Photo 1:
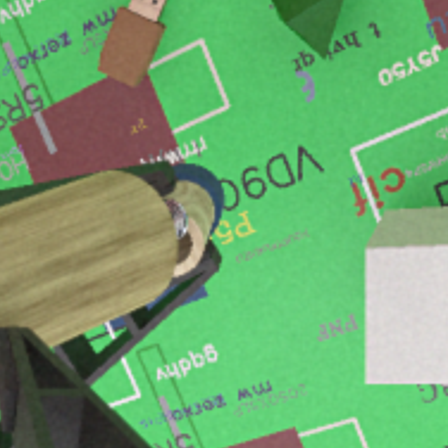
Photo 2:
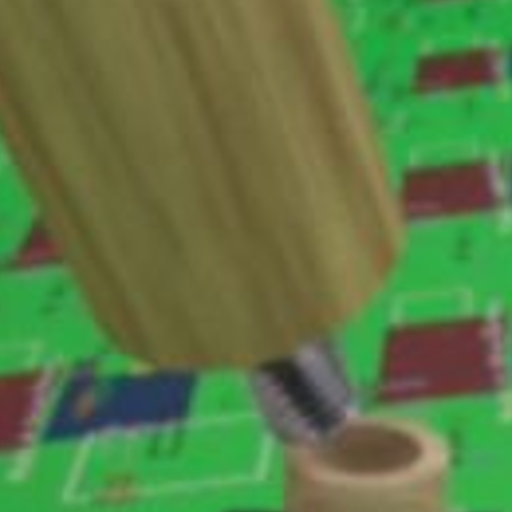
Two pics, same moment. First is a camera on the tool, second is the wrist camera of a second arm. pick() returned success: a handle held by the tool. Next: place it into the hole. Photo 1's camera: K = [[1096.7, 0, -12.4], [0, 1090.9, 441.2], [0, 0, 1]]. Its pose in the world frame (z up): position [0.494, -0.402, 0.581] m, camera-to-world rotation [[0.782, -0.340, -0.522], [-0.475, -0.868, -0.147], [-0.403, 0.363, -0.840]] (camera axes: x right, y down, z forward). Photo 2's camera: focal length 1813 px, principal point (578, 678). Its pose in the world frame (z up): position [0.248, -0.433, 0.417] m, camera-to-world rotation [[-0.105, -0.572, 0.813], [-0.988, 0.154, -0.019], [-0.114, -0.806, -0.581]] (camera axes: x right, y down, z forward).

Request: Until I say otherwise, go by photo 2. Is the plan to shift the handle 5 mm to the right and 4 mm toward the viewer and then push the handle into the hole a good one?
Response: Not yet. Swing the handle's back end 16 deg to the right and 19 deg away from the viewer, pivoting on its leading end. Then make that move, and push it straight in.
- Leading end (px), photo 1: (170, 219)
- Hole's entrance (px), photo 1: (168, 244)
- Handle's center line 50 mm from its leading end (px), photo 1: (31, 275)
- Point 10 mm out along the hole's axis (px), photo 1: (161, 260)
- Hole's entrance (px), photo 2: (366, 449)
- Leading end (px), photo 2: (311, 411)
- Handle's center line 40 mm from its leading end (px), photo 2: (168, 72)
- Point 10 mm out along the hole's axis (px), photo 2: (367, 355)
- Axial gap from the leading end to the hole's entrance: 2 mm
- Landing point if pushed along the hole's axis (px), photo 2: (311, 430)
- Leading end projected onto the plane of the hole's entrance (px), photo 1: (171, 216)
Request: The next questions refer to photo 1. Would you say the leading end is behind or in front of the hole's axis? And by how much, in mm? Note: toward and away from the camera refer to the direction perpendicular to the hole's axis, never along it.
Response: In front, 7 mm
